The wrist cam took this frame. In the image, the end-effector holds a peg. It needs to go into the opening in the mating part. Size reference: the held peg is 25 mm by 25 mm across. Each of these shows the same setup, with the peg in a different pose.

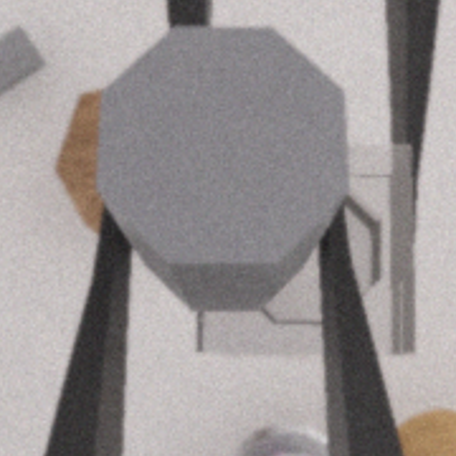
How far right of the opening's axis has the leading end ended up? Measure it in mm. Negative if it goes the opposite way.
-14
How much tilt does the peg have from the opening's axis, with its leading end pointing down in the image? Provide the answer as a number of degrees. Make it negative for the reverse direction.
1
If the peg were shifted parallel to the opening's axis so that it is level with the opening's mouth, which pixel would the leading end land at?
(226, 247)

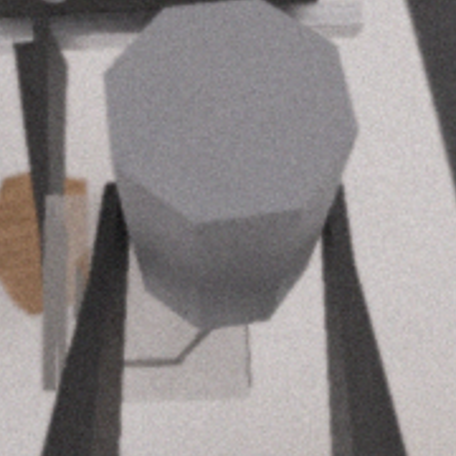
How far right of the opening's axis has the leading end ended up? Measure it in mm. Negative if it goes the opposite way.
14
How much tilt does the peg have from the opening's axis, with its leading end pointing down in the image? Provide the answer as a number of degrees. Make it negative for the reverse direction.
3
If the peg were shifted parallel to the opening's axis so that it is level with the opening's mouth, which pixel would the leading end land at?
(222, 283)

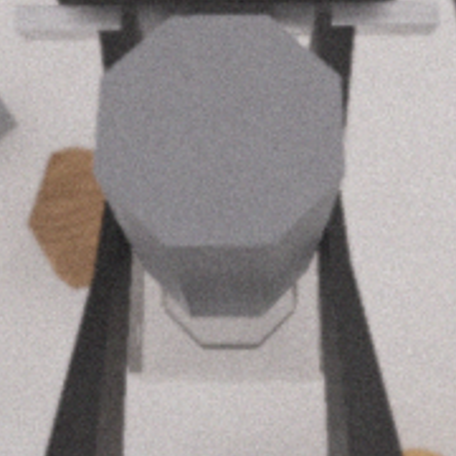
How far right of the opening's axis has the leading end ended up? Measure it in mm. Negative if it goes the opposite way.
0
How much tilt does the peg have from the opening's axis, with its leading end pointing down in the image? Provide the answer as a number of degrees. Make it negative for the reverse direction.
0
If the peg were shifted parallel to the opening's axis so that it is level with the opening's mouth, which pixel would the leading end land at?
(229, 276)

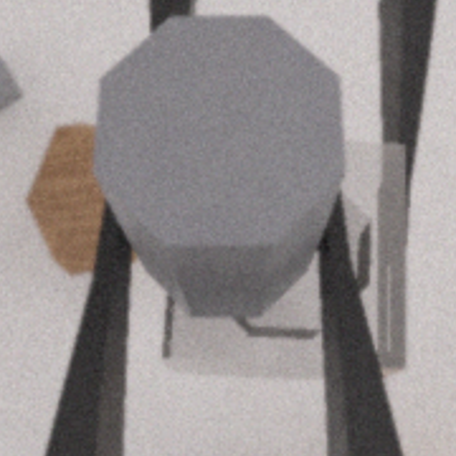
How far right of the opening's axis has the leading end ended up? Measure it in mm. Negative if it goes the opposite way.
-10
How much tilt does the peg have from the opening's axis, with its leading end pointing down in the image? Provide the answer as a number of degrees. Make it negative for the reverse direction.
-1
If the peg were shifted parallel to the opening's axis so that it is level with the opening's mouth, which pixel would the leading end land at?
(226, 242)

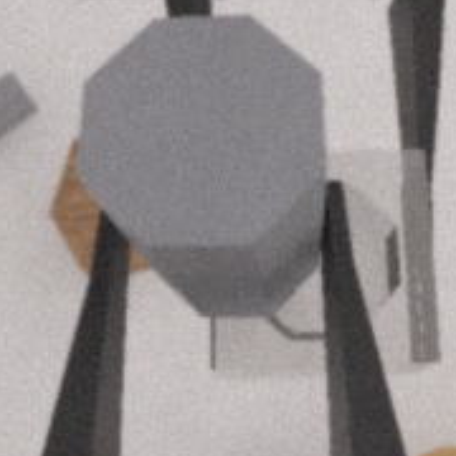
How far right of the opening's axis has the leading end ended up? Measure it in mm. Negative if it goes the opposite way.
-15
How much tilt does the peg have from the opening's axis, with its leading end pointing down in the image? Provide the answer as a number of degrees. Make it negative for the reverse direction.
0
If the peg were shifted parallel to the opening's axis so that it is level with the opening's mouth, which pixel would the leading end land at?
(236, 252)

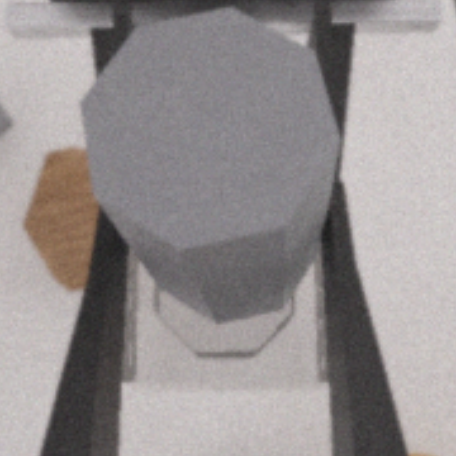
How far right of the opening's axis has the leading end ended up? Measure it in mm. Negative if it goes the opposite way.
2
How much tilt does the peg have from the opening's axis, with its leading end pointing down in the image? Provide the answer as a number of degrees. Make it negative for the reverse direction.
1
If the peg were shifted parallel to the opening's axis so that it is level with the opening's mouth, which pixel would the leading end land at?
(233, 272)

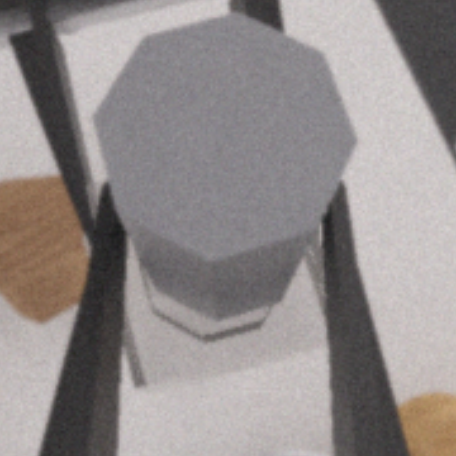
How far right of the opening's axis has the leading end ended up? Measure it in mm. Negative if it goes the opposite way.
2
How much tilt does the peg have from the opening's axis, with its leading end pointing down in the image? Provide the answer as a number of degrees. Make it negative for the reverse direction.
-1
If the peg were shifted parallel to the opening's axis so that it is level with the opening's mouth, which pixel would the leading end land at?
(225, 258)

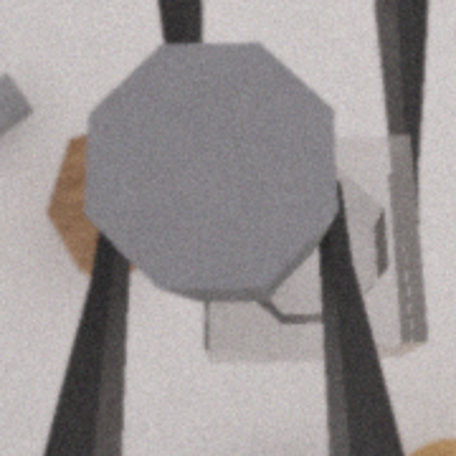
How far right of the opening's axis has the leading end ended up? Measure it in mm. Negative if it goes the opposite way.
-14
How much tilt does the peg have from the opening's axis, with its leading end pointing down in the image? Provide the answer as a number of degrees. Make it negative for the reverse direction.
-8
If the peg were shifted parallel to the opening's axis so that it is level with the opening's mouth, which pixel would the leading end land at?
(232, 242)
